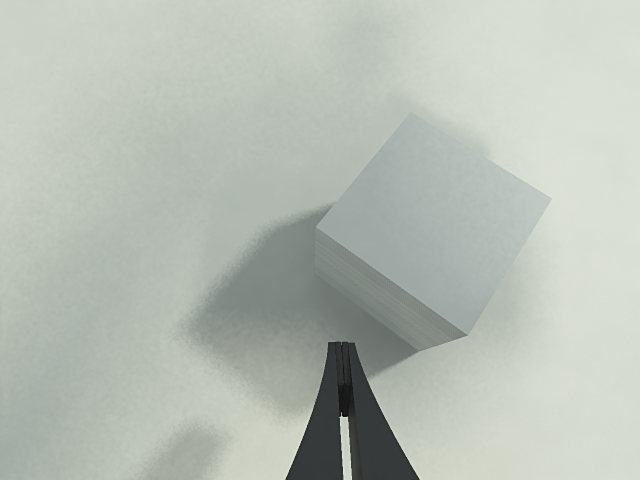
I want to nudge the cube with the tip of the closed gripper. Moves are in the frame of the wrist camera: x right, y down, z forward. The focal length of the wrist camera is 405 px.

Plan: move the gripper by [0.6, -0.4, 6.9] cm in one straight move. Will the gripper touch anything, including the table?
Yes.

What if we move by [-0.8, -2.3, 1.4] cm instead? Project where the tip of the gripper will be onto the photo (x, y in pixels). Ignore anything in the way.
[315, 284]

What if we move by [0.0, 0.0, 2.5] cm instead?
[336, 339]

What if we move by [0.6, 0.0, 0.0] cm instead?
[357, 357]

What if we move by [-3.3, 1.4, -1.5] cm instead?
[233, 418]

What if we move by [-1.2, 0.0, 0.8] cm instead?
[306, 350]

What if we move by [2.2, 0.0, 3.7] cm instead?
[386, 332]

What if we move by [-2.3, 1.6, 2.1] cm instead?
[279, 383]
